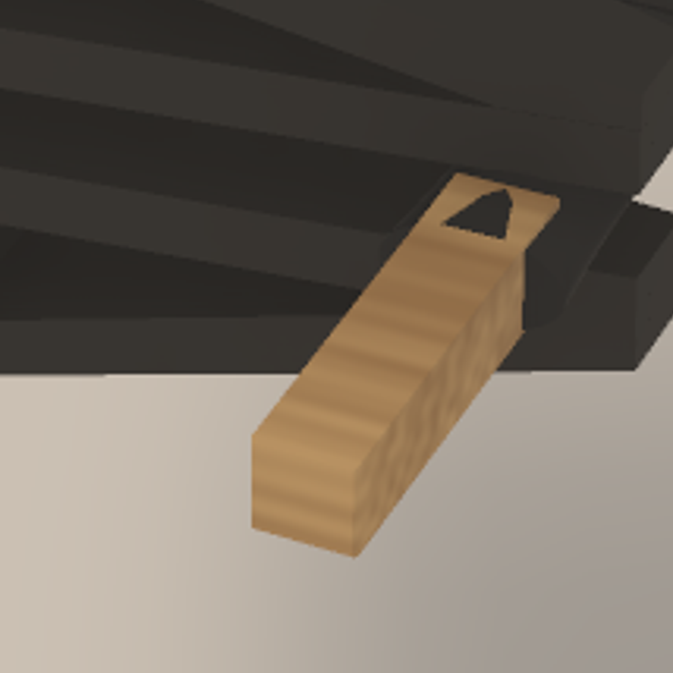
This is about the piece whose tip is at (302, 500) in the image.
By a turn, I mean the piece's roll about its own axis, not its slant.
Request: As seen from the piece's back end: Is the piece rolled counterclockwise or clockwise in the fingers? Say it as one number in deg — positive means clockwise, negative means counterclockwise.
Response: -1

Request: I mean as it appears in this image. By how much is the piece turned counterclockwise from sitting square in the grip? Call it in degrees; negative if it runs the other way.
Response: -1
